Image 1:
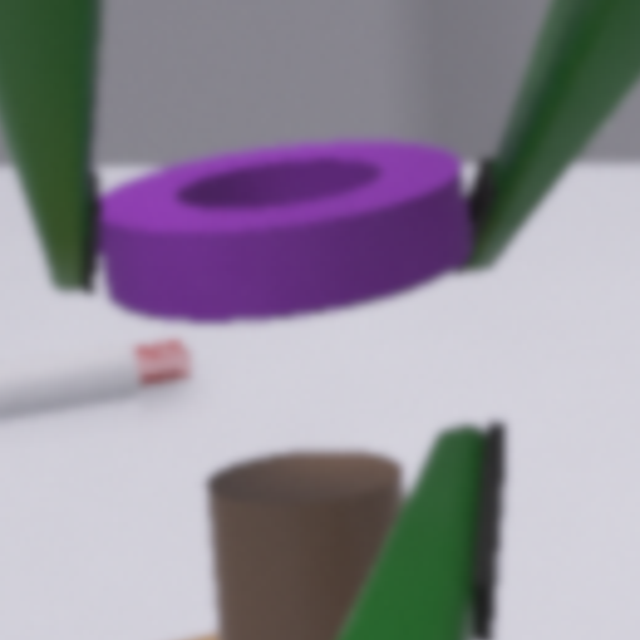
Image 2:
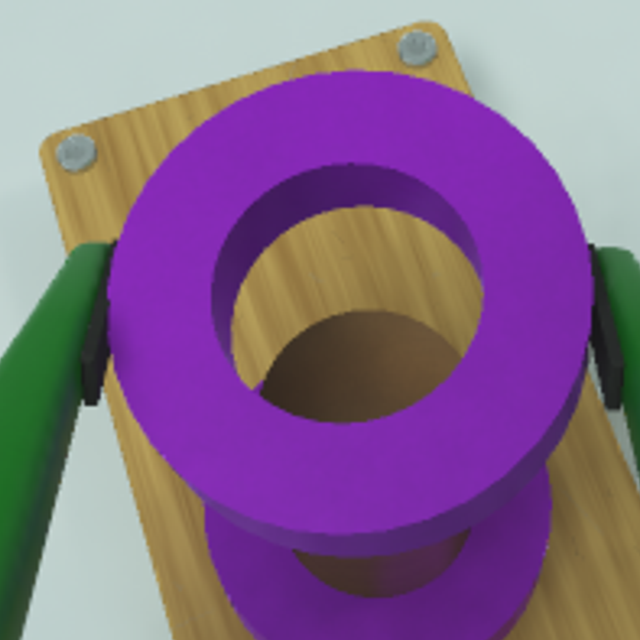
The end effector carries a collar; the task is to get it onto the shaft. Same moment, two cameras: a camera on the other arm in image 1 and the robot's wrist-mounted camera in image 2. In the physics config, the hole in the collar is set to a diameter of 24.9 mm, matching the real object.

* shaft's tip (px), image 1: [304, 475]
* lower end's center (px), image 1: [290, 269]
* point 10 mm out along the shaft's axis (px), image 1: [299, 396]
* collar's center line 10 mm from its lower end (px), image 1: [279, 189]
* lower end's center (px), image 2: [358, 326]
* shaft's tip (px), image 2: [368, 413]
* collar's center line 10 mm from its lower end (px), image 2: [347, 292]
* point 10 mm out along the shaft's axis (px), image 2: [364, 381]
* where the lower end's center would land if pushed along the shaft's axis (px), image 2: [367, 414]
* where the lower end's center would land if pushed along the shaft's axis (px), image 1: [305, 475]
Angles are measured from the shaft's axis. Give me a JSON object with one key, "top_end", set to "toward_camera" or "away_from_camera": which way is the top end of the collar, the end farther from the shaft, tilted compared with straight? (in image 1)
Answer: {"top_end": "toward_camera"}
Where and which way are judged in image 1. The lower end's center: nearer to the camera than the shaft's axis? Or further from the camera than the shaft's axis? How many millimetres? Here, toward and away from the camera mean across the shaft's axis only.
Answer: 0 mm
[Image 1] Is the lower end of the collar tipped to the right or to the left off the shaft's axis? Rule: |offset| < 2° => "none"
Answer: right
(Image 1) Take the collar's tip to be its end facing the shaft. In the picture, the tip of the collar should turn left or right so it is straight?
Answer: left
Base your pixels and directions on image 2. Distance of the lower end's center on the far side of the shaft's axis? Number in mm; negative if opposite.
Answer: 0
